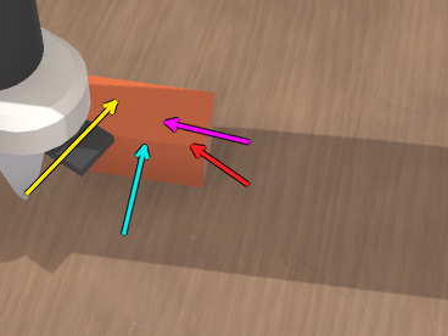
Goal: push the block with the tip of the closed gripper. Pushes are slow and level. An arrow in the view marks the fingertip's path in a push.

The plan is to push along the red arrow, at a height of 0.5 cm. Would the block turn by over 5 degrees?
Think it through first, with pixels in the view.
The push goes from (247, 184) to (193, 146).
In the view, it goes mostly left.
The center of mass is at (145, 131). Projected to the push's height, it's at (146, 146).
The push's line passes above the center of mass.
Pushing left, above the center of mass, turns it counterclockwise.
Answer: Yes
